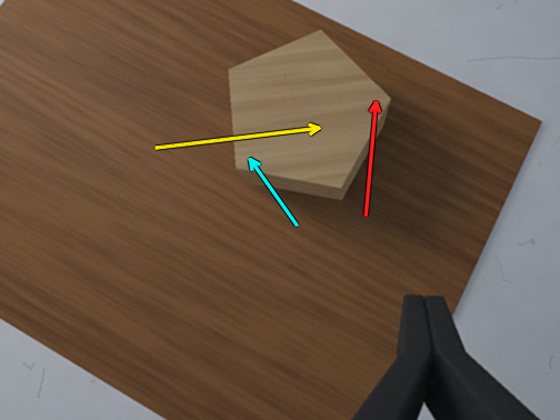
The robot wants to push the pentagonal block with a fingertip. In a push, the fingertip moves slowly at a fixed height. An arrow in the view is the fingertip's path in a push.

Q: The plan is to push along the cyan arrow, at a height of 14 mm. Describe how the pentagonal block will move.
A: It slides, and turns clockwise by about 25° (seen from above).
